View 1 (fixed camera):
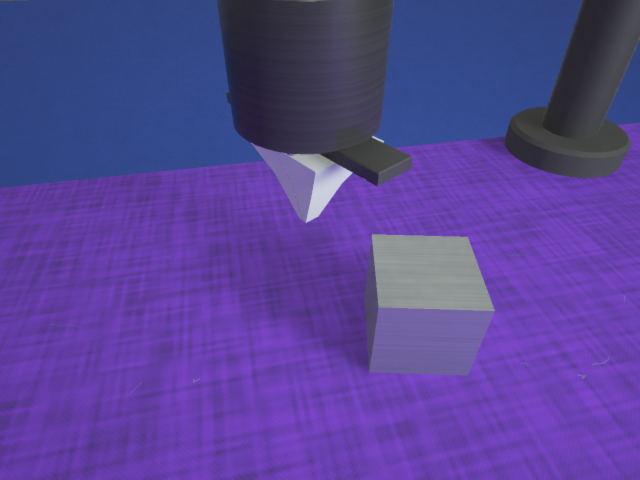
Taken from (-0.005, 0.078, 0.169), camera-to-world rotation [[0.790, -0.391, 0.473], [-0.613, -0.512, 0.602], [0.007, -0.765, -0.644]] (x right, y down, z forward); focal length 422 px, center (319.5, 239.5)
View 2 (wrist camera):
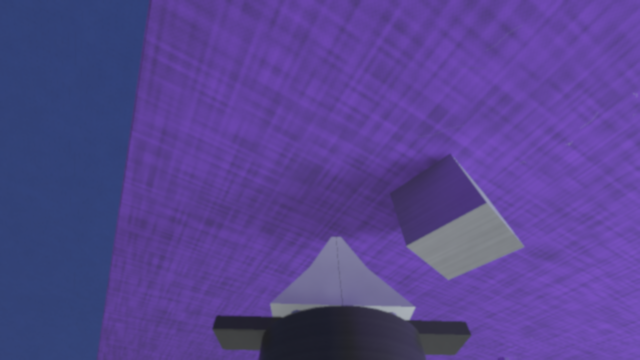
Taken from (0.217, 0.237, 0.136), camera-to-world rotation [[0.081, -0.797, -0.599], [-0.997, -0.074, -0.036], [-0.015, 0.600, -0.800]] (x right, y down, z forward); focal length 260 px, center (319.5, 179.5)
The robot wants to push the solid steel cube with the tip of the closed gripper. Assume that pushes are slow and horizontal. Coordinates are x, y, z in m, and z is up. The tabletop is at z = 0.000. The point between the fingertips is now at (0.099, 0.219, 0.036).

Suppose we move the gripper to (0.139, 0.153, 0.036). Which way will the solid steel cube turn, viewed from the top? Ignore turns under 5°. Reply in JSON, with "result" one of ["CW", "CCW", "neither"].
{"result": "CW"}

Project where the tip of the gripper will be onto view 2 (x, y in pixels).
(477, 196)

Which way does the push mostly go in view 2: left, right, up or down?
right

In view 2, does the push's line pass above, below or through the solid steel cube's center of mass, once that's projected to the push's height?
Above it

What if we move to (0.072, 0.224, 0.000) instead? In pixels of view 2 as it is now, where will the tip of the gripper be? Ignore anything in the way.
(323, 226)

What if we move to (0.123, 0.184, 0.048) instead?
(413, 233)

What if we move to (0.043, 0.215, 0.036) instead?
(333, 292)

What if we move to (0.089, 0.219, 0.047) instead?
(334, 268)

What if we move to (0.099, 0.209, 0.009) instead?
(349, 209)

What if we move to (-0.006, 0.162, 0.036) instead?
(389, 328)

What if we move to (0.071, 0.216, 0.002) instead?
(334, 230)
